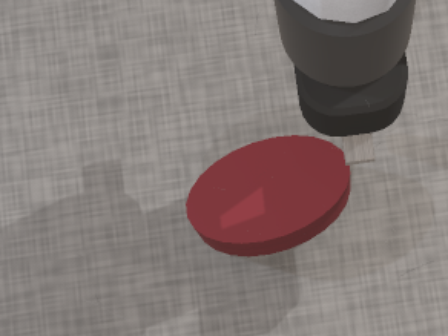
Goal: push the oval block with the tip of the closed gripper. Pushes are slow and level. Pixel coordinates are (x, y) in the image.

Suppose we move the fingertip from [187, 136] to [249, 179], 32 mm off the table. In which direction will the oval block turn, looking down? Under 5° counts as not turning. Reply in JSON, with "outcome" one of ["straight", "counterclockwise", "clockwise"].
{"outcome": "straight"}
